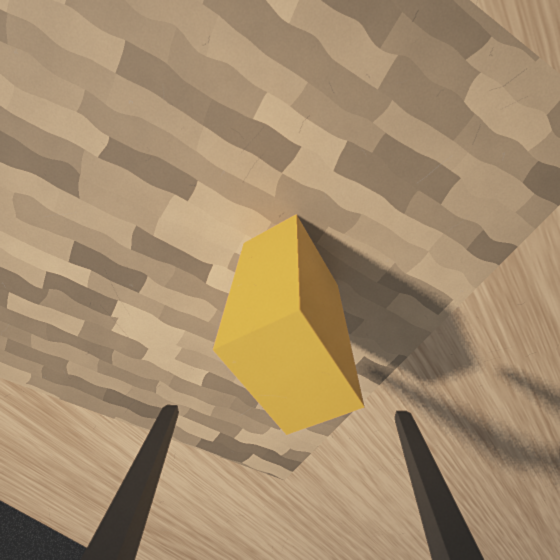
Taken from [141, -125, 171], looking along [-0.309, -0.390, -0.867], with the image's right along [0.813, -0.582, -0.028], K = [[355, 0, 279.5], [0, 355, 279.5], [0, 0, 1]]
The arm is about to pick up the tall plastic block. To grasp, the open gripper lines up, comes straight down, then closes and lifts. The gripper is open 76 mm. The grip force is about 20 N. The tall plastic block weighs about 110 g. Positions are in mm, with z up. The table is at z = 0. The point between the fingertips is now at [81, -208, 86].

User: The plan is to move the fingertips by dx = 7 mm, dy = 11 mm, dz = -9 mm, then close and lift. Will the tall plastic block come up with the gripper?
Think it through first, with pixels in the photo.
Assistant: Open fingertips: [178, 364] and [392, 369]
Their height above the table: 77 mm
Way in: clear.
The fingers overlap it by 7 mm from their tips.
Width at the pads: 39 mm
Once gripped, the pads press on it about 20° from head-on.
Weight: about 110 g
Center of mass: [292, 308], 3 mm horizontally from the middle of where it's gripped
The pads can hold that.
Answer: Yes
